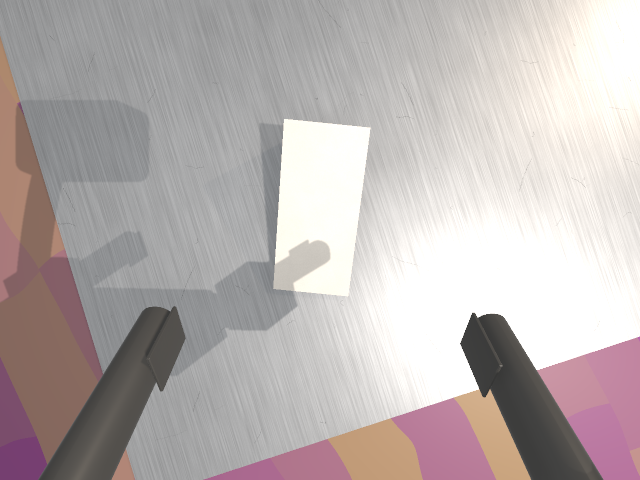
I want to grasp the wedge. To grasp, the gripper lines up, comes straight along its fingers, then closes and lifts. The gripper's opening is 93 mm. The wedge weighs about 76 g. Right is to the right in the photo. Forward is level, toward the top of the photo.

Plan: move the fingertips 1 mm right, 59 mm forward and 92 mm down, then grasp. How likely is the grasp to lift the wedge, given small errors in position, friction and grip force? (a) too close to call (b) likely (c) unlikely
b

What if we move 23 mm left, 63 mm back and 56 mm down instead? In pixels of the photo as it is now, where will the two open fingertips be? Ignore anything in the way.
(179, 424) and (368, 428)

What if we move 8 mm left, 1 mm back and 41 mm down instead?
(201, 304) and (408, 308)

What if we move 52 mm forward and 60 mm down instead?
(230, 193) and (412, 198)

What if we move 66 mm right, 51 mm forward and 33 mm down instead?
(368, 185) and (582, 190)

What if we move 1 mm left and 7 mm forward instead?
(179, 300) and (462, 306)

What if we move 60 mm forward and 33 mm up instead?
(124, 92) and (527, 102)

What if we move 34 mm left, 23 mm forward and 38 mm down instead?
(140, 250) and (350, 255)

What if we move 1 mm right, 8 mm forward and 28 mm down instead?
(211, 288) and (436, 293)
